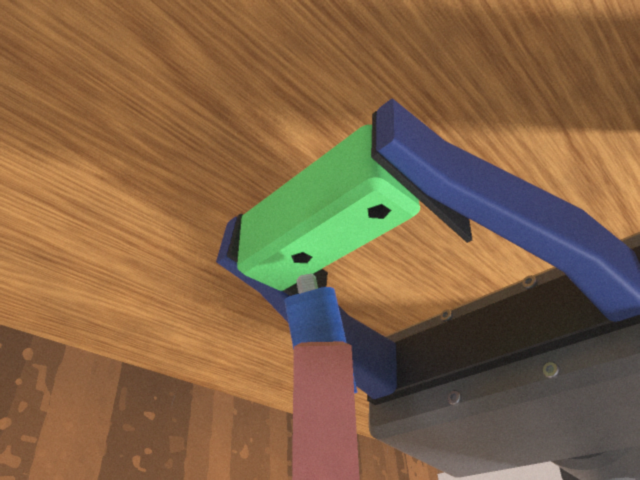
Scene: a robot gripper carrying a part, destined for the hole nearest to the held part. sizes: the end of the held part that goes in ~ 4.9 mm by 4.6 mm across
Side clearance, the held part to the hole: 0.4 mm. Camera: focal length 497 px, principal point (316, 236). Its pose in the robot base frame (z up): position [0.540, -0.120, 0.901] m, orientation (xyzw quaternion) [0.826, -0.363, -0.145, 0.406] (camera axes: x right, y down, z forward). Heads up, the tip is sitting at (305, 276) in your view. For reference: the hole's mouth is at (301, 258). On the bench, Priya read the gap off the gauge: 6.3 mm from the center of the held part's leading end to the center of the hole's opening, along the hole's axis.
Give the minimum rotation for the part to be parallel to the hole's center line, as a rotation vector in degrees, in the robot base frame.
[-17, 2, -1]

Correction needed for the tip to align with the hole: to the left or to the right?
left

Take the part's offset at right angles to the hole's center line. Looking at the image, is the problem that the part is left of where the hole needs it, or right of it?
It's right of it.

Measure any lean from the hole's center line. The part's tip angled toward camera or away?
toward

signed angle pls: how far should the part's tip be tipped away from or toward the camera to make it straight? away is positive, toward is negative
+13°

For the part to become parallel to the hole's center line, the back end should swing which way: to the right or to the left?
left

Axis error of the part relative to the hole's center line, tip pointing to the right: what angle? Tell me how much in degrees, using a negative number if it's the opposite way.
-11

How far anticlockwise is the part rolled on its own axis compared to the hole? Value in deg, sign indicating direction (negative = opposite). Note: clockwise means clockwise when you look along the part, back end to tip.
-29

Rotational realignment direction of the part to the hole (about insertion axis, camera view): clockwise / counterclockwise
counterclockwise

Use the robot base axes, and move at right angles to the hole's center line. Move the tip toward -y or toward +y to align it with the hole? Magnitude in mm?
+y, 0.1 mm

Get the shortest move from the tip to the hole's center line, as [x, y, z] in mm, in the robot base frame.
[-1.5, 0.1, -0.1]

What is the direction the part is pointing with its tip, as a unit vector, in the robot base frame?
[0.10, 0.30, -0.95]
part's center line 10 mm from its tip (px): (313, 315)
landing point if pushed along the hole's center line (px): (305, 255)
